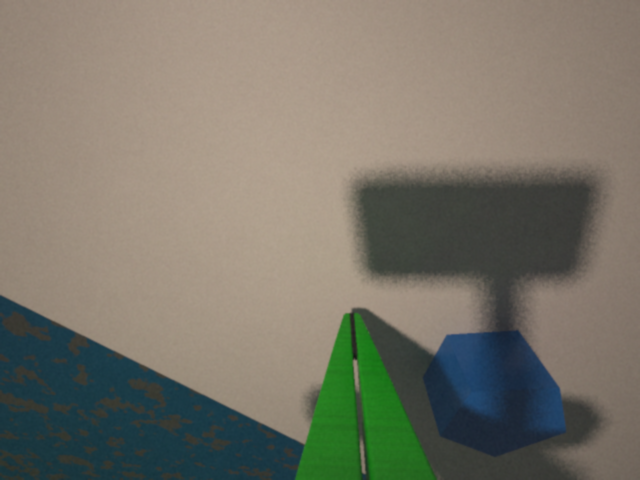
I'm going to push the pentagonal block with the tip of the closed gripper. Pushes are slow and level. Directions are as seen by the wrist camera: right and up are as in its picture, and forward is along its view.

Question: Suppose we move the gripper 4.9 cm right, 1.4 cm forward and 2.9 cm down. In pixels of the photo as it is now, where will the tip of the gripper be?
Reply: [453, 369]

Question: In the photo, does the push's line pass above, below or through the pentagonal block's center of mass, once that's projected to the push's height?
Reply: Through it

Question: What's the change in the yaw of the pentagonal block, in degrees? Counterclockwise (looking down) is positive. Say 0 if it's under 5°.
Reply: 0

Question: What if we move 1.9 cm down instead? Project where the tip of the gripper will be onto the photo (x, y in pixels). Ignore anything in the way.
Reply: [351, 360]

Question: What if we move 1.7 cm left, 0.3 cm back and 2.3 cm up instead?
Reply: [311, 262]

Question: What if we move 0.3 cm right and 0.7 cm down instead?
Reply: [359, 332]
